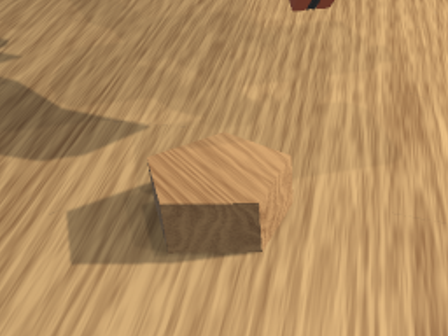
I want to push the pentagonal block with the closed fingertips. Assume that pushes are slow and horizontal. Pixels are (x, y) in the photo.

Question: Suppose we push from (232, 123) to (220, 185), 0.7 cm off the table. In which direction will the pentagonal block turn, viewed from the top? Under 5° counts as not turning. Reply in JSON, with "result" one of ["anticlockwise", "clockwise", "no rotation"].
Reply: {"result": "no rotation"}
